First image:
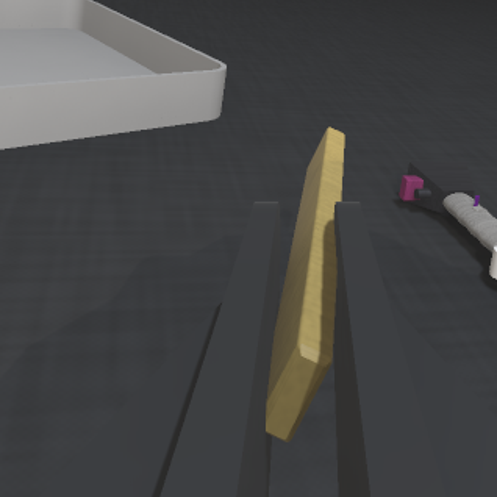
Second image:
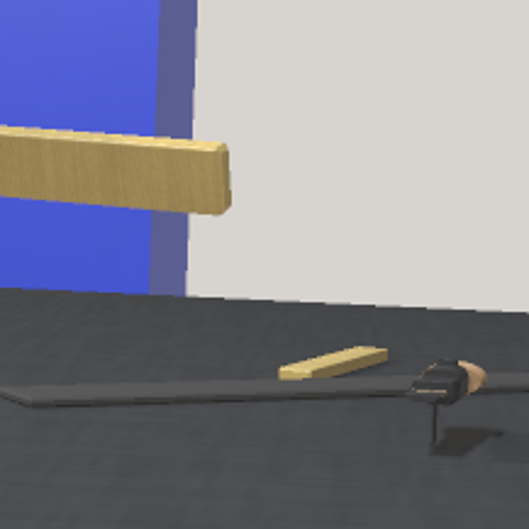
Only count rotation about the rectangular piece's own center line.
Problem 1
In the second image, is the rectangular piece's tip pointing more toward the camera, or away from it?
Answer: Toward

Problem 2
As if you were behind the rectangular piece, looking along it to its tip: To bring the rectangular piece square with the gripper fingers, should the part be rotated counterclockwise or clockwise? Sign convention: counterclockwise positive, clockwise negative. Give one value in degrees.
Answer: +25
